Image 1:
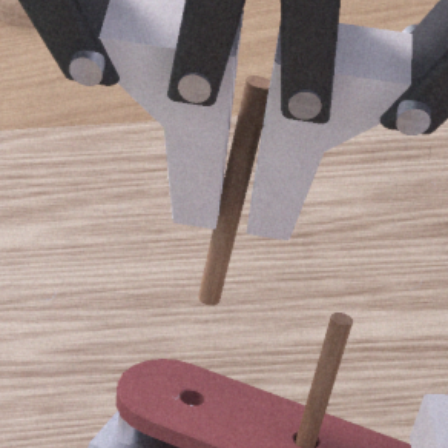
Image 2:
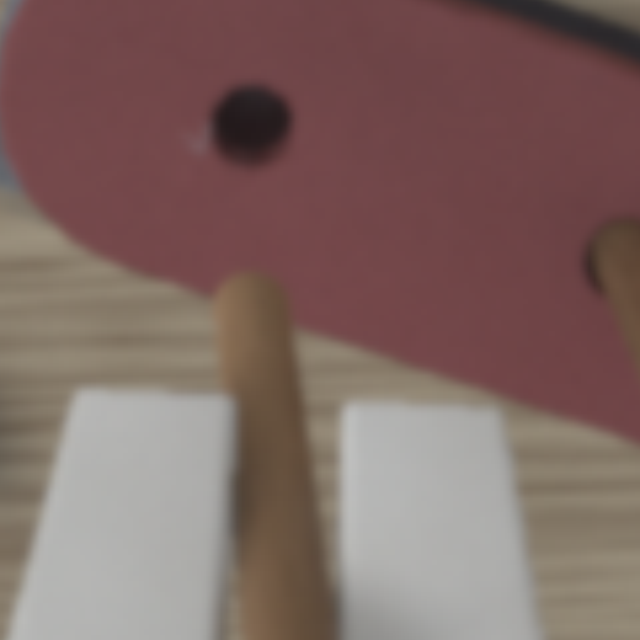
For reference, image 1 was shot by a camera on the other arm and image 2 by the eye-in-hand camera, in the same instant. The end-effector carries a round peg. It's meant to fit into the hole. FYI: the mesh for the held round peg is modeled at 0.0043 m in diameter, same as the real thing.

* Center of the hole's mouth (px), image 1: (192, 397)
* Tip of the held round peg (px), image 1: (209, 298)
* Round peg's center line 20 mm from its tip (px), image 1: (230, 207)
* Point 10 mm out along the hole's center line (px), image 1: (198, 359)
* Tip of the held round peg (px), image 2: (251, 307)
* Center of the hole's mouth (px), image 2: (253, 127)
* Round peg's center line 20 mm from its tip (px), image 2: (271, 475)
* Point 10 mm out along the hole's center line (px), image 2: (252, 166)
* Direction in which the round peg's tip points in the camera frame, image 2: [-0.08, -0.51, 0.85]
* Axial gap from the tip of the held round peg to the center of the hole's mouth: 27.0 mm
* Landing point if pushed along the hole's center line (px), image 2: (252, 181)
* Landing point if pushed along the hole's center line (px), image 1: (191, 407)

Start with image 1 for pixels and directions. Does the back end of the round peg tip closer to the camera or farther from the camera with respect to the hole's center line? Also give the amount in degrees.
6.5° closer

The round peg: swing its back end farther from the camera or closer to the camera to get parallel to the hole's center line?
Farther

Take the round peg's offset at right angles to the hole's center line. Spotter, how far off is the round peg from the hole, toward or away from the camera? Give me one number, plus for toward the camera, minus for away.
+3.6 mm

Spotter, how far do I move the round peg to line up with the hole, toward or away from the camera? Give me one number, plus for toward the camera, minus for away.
-3.6 mm

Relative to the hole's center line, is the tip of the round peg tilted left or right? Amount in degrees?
3.1° left

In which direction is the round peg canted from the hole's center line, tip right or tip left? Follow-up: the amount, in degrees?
3.1° left

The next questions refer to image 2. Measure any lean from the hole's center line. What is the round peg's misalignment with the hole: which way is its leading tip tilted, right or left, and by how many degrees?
Left, 2.8 degrees

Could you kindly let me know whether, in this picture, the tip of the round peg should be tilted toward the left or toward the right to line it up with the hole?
The tip should be tilted toward the right.
